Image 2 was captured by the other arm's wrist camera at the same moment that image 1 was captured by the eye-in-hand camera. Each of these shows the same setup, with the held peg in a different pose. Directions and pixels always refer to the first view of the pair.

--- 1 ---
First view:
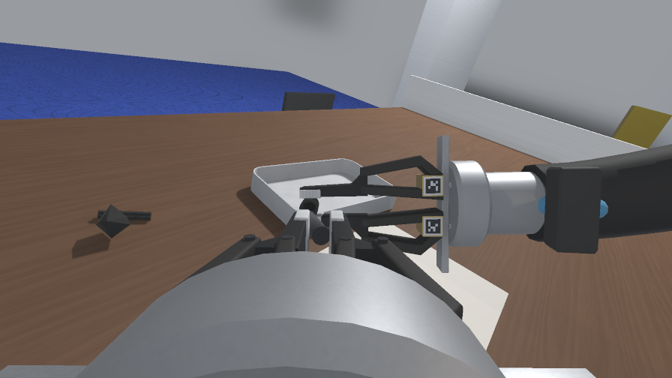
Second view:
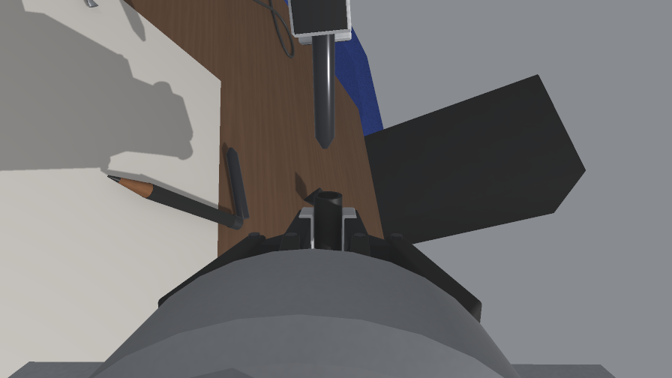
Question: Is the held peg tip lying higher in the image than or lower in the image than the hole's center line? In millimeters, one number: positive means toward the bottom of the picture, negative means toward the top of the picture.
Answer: 1.7
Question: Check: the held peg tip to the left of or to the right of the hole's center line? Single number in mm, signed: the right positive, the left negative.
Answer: 0.3
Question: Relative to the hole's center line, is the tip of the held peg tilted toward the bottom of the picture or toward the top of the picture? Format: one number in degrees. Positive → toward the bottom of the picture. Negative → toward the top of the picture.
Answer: 0
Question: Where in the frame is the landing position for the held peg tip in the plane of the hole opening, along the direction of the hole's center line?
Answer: (309, 211)
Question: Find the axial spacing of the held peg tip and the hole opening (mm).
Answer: 25.7 mm

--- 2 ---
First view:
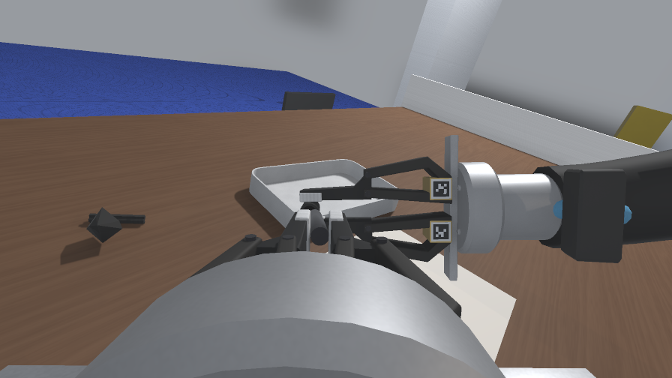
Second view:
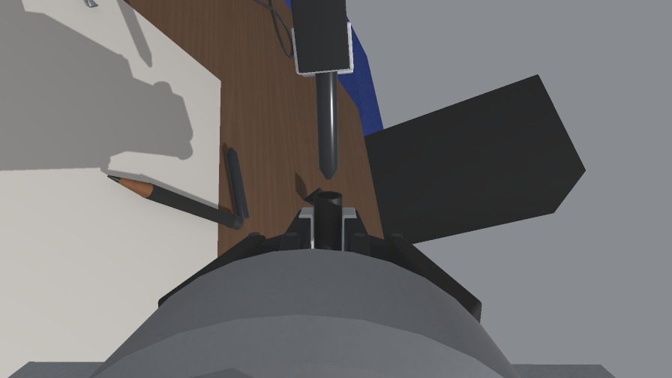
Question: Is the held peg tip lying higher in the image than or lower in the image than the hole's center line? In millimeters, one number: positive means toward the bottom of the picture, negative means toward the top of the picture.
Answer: -0.5
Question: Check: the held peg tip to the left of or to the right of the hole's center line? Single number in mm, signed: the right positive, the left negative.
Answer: 4.3
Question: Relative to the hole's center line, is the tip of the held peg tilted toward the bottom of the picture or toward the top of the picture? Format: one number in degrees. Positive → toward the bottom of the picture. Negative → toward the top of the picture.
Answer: -1
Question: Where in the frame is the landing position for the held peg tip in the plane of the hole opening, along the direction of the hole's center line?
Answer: (314, 212)
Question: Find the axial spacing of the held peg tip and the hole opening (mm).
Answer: 10.4 mm

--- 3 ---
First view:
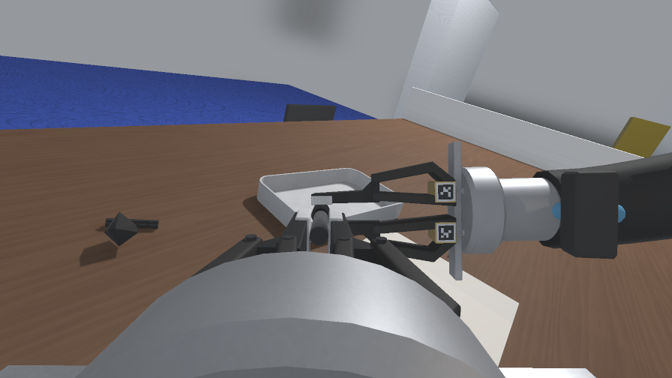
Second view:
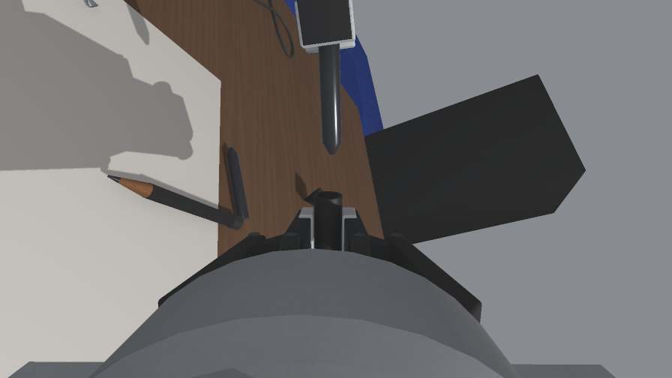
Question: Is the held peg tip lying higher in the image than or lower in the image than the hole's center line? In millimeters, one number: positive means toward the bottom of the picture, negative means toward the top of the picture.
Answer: -2.2
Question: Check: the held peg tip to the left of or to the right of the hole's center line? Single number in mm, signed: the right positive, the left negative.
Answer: 0.8
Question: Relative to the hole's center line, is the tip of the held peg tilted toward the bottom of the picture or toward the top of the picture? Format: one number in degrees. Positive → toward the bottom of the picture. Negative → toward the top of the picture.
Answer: -2
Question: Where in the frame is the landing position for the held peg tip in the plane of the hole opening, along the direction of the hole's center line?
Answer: (321, 212)
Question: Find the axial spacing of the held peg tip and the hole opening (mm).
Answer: 22.6 mm

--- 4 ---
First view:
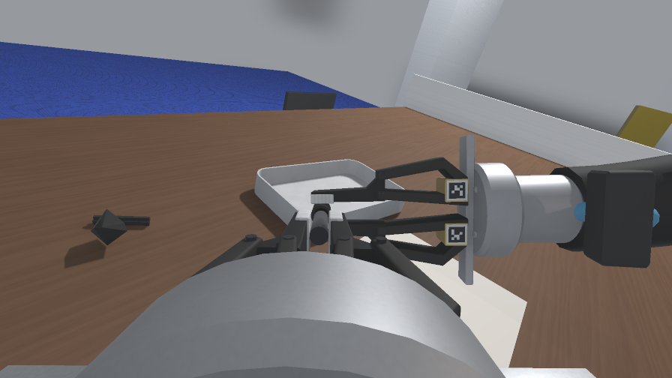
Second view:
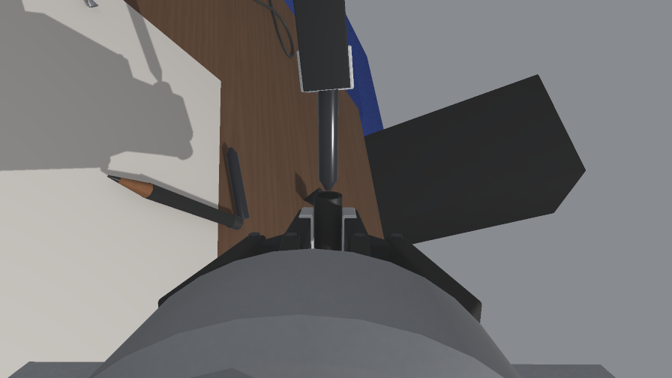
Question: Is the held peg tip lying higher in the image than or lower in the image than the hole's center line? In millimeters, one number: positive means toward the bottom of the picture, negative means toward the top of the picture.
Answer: 0.0
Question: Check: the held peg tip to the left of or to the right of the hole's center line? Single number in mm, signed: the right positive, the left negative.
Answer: 0.0
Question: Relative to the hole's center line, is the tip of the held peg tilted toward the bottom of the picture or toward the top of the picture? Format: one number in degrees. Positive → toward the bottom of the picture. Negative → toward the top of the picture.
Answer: 0
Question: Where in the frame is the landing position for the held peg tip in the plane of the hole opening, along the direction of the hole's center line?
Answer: (321, 215)
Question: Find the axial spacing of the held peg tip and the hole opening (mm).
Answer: 2.9 mm
